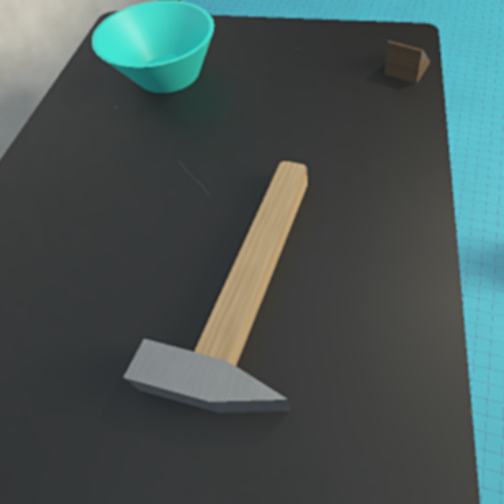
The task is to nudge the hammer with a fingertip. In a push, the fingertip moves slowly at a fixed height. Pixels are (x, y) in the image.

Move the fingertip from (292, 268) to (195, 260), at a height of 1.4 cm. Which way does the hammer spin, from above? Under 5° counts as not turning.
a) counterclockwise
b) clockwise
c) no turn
a
